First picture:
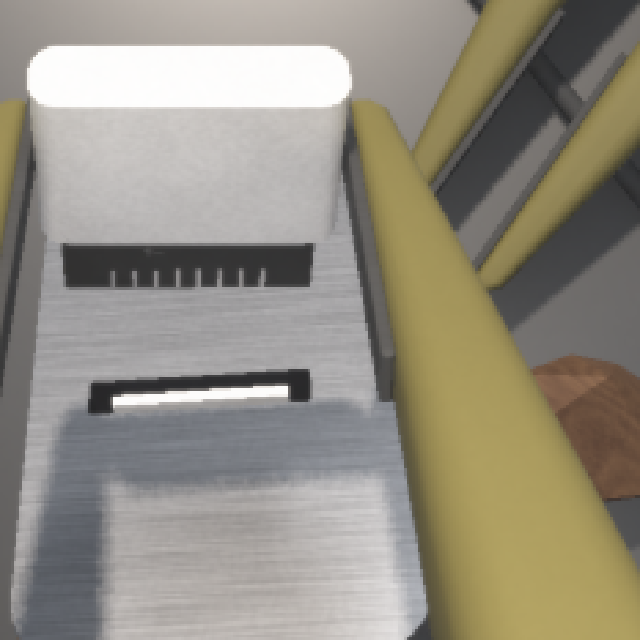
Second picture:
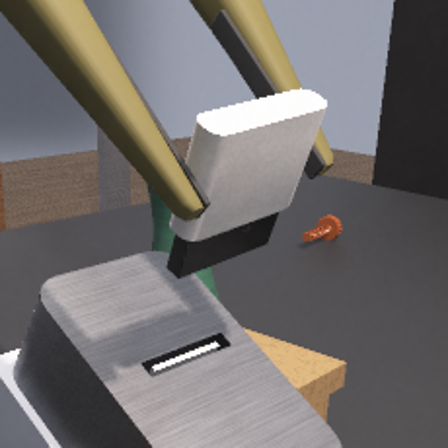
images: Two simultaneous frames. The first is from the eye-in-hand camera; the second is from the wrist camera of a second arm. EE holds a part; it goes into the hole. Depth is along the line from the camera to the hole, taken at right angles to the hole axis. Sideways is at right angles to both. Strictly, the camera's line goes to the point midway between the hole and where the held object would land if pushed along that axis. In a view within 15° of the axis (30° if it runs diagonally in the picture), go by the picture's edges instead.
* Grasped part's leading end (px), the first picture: (187, 271)
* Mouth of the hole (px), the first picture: (199, 391)
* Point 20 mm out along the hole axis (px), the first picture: (184, 289)
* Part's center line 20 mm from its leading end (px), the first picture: (188, 169)
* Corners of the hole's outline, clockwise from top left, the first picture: (89, 382), (310, 368), (312, 401), (87, 415)
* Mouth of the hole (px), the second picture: (187, 353)
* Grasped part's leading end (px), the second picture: (218, 255)
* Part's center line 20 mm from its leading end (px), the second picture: (242, 180)
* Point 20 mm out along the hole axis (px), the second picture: (220, 299)
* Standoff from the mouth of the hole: 30 mm
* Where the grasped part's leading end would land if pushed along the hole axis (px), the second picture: (171, 340)
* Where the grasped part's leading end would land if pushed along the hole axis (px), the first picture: (210, 427)
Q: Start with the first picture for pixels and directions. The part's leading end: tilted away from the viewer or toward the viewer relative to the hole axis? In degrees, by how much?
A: 7.9° away
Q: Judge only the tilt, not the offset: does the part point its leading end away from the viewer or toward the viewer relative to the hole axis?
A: Away
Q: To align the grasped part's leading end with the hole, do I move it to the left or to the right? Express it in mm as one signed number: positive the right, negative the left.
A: -1
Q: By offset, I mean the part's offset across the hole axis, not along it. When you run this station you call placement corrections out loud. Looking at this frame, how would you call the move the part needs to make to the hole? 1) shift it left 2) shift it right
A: 1
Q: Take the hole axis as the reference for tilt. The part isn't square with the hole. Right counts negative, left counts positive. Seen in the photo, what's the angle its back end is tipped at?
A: -4.9°
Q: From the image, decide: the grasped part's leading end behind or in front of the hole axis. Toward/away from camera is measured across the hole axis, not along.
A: In front
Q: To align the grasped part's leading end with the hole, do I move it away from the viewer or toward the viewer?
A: Away
